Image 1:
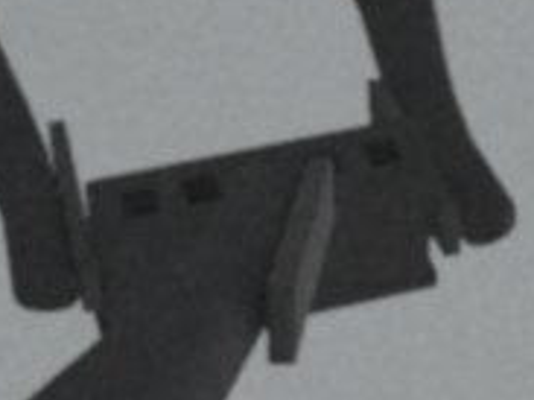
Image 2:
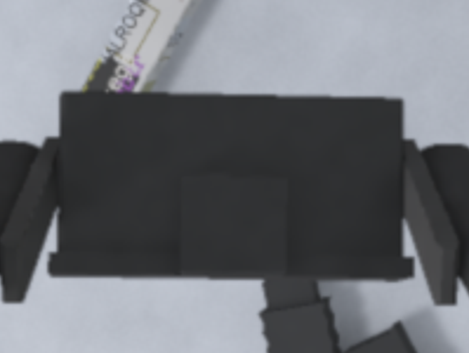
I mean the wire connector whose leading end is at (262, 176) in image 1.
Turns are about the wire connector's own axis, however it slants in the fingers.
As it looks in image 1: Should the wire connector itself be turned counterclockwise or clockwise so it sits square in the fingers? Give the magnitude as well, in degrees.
clockwise, 4°
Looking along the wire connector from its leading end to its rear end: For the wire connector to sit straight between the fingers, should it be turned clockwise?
yes
